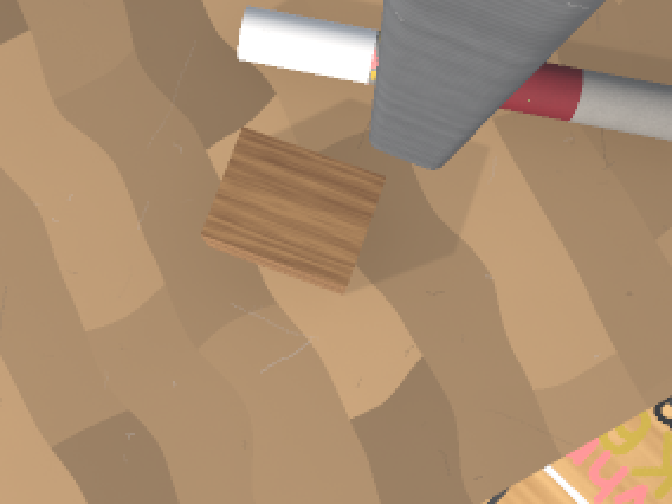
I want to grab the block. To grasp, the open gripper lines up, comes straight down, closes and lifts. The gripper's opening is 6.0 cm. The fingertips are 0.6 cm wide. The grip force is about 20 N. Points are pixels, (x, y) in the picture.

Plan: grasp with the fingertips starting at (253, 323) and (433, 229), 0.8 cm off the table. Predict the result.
A finger catches its edge, and pushes it aside.
